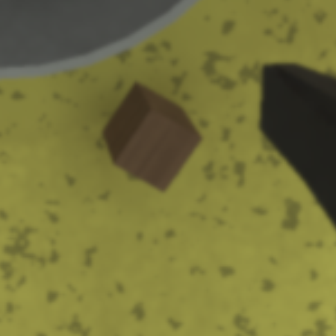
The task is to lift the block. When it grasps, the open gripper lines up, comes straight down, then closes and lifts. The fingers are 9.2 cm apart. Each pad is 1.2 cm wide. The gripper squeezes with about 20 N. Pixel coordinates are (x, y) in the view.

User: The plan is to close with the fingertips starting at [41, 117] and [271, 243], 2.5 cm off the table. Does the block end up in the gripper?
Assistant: No.
